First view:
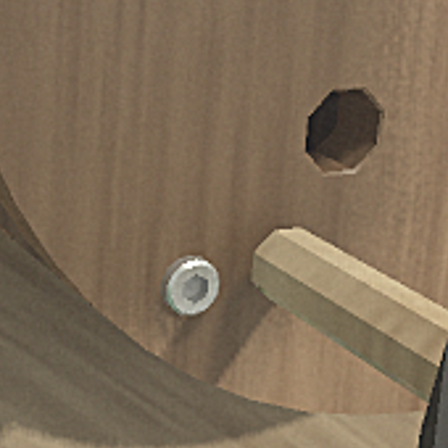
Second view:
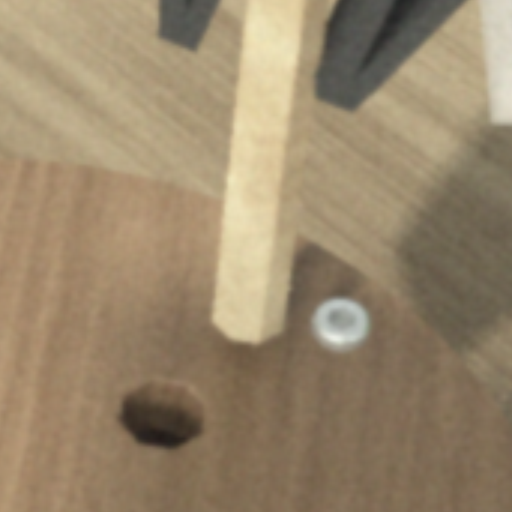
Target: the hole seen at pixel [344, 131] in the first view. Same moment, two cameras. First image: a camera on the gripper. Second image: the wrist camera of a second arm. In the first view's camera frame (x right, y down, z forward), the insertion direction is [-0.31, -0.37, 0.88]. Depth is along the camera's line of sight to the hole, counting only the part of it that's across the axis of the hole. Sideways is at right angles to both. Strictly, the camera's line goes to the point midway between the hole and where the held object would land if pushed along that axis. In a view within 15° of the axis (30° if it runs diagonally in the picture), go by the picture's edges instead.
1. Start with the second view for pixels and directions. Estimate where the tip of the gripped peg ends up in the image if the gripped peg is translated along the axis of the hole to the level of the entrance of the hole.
x=247, y=330
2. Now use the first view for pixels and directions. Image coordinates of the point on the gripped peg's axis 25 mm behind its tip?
x=427, y=350
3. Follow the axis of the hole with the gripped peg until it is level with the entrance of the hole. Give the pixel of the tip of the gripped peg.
x=271, y=255
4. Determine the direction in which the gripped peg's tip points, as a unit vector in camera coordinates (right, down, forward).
[-0.31, -0.37, 0.88]
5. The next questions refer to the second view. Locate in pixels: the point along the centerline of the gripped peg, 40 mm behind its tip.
x=285, y=27
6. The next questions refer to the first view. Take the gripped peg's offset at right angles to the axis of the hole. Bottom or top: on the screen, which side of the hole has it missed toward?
bottom
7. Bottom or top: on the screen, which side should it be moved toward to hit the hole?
top
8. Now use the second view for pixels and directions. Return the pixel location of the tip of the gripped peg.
x=248, y=318
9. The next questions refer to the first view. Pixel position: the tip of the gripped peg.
x=281, y=261
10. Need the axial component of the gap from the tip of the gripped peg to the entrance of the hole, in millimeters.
2 mm
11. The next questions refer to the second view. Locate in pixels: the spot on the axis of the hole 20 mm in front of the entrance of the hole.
x=175, y=278
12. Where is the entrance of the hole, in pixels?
x=163, y=412
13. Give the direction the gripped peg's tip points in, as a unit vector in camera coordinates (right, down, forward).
[-0.04, 0.70, 0.72]
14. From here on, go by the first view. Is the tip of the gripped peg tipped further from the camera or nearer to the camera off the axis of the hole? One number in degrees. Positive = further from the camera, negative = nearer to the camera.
0
